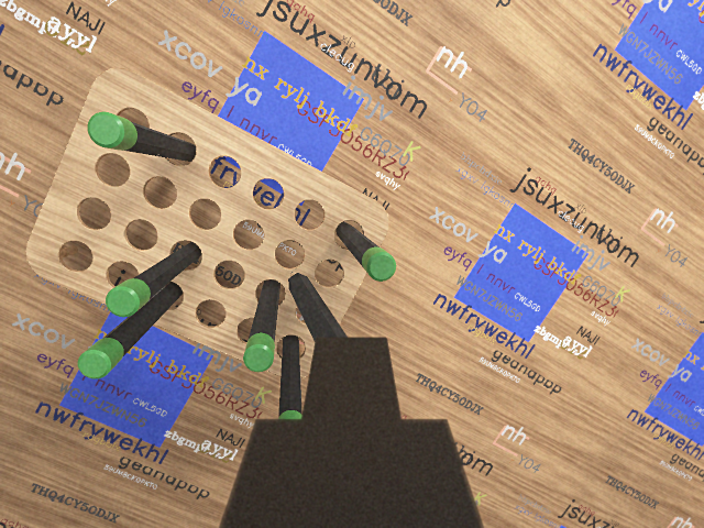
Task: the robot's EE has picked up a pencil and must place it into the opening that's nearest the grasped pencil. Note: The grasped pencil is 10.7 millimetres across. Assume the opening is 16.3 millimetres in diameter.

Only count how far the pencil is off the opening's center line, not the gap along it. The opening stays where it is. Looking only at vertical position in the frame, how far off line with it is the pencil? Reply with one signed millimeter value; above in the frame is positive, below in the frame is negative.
-7.0 mm
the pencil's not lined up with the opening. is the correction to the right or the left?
to the left
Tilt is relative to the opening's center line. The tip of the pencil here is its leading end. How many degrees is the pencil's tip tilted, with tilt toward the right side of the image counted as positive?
-9°
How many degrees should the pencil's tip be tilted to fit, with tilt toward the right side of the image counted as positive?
9°
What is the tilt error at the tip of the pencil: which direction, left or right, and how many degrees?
Left, 9°
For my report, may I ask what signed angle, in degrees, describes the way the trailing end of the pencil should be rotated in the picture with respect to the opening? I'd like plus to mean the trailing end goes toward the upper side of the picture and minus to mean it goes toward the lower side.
+4°
